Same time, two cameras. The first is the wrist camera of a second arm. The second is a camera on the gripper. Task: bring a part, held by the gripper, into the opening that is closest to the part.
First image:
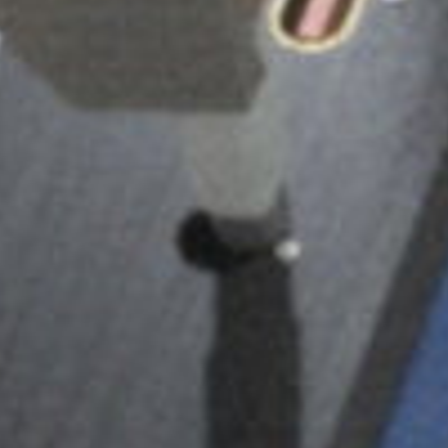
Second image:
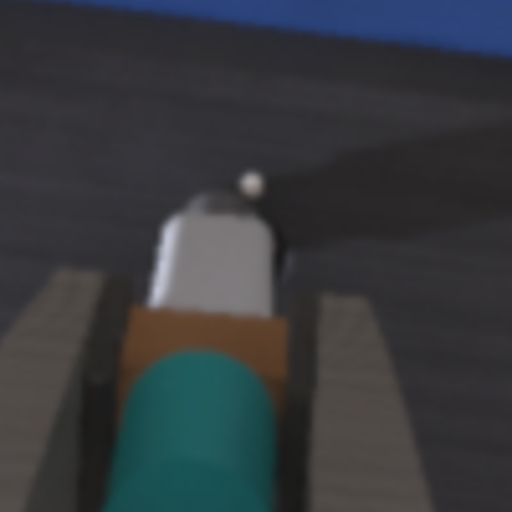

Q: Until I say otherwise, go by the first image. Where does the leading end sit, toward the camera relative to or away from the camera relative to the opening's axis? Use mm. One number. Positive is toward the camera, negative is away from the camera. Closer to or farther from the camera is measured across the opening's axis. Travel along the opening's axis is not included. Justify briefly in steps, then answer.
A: The first image: leading end at (252, 220), opening at (219, 237)
The second image: leading end at (220, 228), opening at (243, 257)
Let g be the gap along the axis, d the offset away from the first image's camera, and s the offset to the right in the first image
s ≈ 3.7 mm
In the first image it looks 1.0 mm out along the axis: 0.59 g + 0.81 d - 0.01 s = 1.0
In the second image it looks -2.6 mm across the axis (right is positive): -0.88 d - 0.47 s = -2.6
Solving: g = 0.4 mm, d = 1.0 mm
=> -1.0
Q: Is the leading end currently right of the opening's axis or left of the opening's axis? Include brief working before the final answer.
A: Leading end at (252, 220), opening at (219, 237)
Gap along the axis ≈ 0.5 mm
Pushed straight in, it lands at (253, 222)
Its miss has a component of 36.1 px right
Scale that way ≈ 9.69 px/mm
Offset = 36.1 / 9.69 = 3.7 mm
=> Right
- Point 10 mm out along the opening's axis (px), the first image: (207, 179)
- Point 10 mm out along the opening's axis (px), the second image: (239, 293)
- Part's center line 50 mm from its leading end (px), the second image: (196, 451)
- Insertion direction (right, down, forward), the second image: [0.06, -0.14, 0.99]
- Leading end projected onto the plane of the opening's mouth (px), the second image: (220, 226)
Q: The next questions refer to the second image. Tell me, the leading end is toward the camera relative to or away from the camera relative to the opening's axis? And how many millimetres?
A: Toward, 2.8 mm
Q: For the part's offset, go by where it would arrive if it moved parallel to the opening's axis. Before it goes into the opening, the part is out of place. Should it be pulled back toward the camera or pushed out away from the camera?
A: Pushed out
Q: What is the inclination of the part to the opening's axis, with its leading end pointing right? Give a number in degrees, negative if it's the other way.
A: -1
